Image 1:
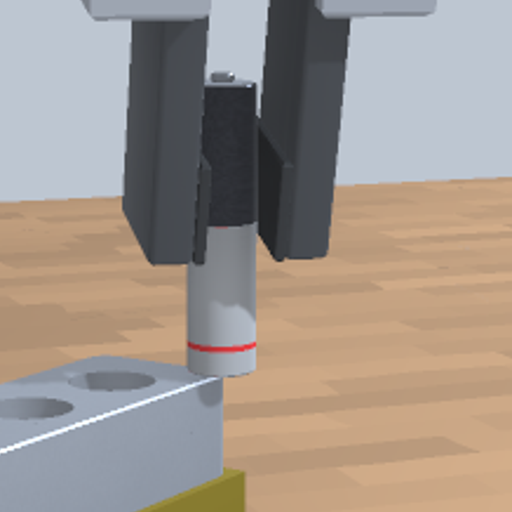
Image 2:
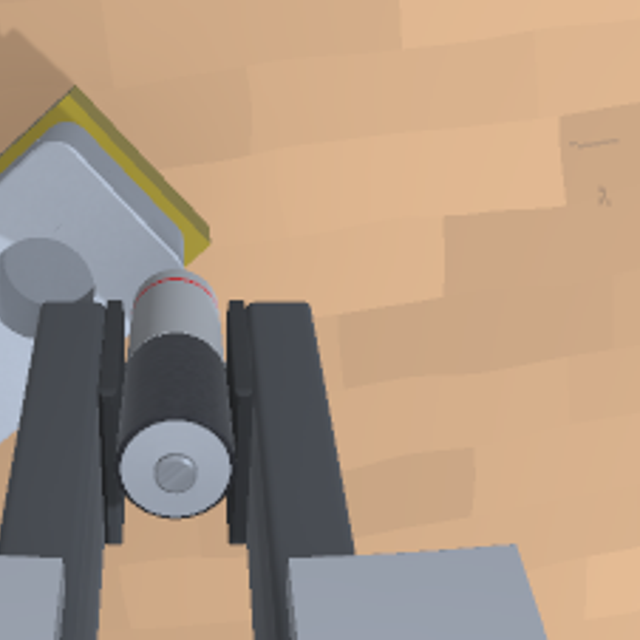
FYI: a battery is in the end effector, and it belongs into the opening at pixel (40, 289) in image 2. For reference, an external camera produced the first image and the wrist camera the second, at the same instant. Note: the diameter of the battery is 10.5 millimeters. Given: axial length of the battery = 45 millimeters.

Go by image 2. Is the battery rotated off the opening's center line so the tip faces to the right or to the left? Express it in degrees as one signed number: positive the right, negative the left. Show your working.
Tip at (175, 308)
30 mm back along its center line: (175, 406)
If it were straight, that would be at (176, 402)
The difference has a component of 0.1 px to the left
At about 10.23 px/mm, that's 0.1 / 10.23 = 0.0 mm
Its tail end leans asin(0.0 / 30) = 0° that way
=> 0

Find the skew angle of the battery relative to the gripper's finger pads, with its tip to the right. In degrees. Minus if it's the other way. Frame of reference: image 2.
0

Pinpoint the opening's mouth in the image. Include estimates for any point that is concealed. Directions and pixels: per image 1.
(111, 381)

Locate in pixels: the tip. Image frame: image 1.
(221, 370)

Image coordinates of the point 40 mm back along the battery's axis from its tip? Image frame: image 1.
(222, 108)

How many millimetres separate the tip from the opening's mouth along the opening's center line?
1.2 mm

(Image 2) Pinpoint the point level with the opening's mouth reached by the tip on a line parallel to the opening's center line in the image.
(175, 305)

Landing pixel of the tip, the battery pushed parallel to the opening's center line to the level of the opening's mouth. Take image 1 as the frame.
(221, 377)
